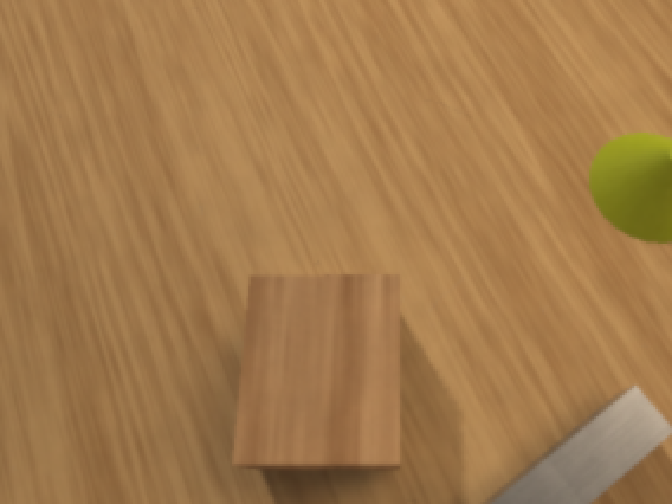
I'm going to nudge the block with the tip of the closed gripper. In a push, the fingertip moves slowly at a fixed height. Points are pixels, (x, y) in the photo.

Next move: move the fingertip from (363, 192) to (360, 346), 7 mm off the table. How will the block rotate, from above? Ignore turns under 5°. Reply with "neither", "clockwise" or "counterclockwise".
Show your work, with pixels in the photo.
In the photo, it goes mostly down.
The center of mass is at (327, 375). Projected to the push's height, it's at (330, 380).
The push's line passes right of the center of mass.
Pushing down, right of the center of mass, turns it clockwise.
Answer: clockwise
